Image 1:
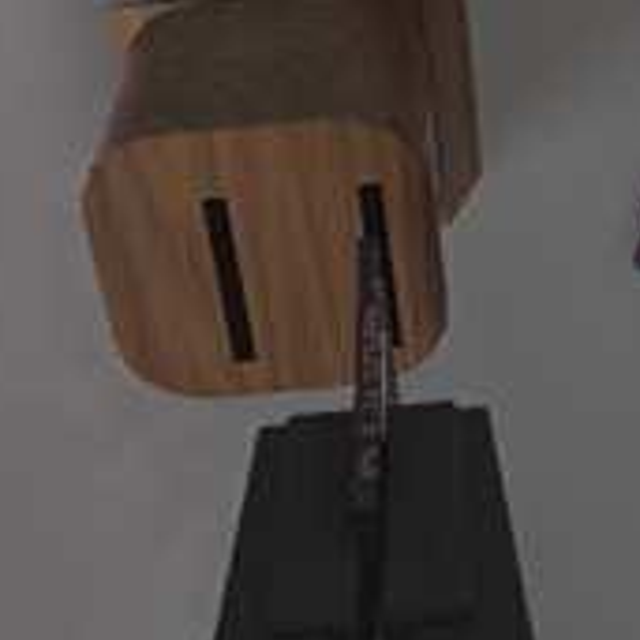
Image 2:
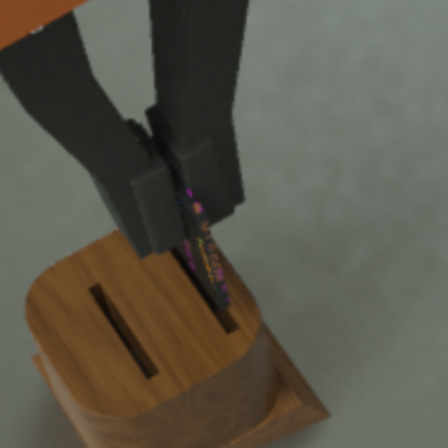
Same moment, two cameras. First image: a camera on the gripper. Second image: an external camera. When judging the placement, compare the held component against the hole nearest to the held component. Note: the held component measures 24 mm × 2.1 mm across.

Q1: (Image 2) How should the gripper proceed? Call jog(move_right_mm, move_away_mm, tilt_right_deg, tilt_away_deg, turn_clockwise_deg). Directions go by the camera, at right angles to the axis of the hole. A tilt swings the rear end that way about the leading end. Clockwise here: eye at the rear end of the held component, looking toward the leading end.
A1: jog(0.1, 0.1, 0, 0, 0)
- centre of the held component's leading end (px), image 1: (379, 320)
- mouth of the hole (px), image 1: (380, 268)
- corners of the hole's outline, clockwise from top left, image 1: (356, 184), (381, 182), (403, 347), (380, 349)
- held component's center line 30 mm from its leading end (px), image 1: (379, 582)
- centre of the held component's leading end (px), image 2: (195, 265)
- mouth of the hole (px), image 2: (202, 286)
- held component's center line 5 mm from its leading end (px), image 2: (191, 250)
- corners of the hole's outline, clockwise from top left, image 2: (165, 245), (177, 238), (240, 328), (227, 335)
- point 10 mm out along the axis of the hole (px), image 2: (193, 257)
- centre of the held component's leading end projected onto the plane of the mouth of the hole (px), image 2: (201, 286)
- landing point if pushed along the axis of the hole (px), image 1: (379, 269)
